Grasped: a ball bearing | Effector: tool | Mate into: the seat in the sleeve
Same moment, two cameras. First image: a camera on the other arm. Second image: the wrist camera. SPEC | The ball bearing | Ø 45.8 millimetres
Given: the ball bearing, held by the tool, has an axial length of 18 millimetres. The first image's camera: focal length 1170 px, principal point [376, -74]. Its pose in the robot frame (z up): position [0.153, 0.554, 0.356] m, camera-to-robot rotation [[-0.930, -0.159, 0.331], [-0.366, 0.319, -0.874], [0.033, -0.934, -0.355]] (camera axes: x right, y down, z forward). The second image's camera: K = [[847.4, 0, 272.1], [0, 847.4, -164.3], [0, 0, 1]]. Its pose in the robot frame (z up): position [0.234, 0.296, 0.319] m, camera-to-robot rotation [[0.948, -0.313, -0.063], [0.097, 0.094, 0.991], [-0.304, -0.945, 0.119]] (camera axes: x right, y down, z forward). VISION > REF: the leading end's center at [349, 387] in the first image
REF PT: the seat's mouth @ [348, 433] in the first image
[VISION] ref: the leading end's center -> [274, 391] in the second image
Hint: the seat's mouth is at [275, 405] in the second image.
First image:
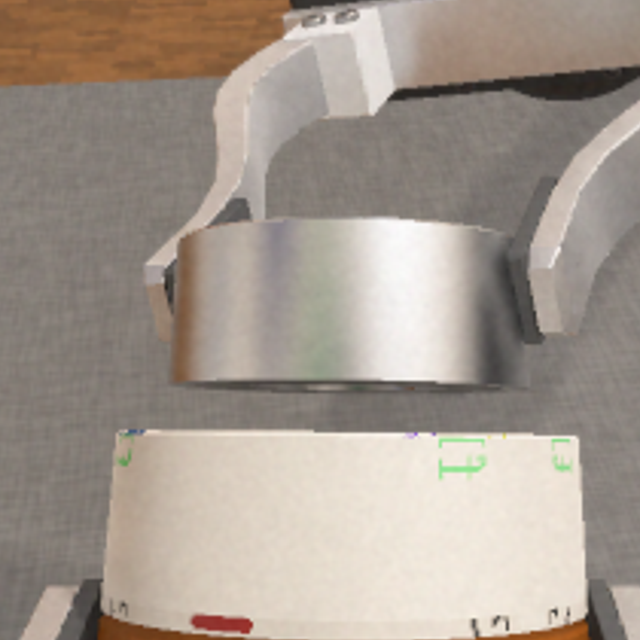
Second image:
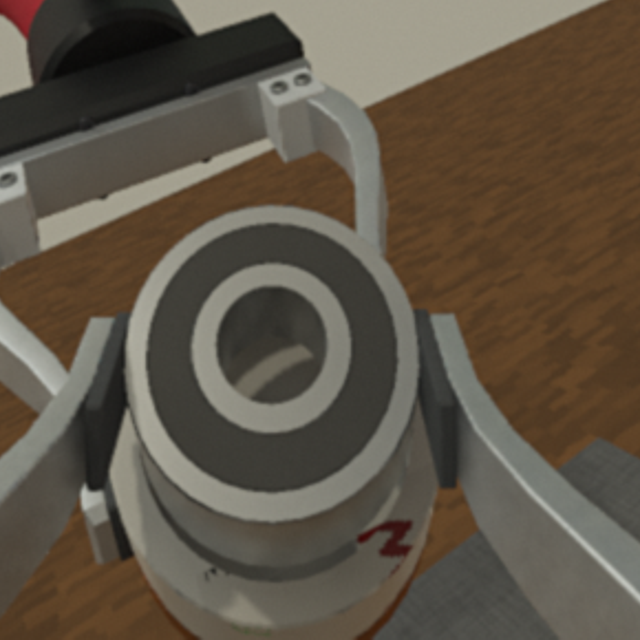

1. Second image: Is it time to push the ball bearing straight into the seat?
Yes. It's lined up and straight, so push it straight in.
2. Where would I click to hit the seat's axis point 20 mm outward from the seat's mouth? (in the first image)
[351, 268]
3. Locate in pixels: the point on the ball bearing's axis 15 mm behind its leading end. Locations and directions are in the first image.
[351, 265]
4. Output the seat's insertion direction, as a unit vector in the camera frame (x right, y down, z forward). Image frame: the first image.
[-0.01, 0.92, -0.40]
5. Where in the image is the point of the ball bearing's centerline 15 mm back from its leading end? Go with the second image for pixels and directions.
[271, 349]
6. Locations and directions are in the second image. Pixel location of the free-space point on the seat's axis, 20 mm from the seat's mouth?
[272, 350]
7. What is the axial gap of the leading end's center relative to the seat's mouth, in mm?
5.3 mm
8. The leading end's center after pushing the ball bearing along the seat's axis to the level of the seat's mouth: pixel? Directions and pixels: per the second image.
[275, 405]
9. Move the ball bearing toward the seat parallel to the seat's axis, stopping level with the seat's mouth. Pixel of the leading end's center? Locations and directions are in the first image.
[348, 433]
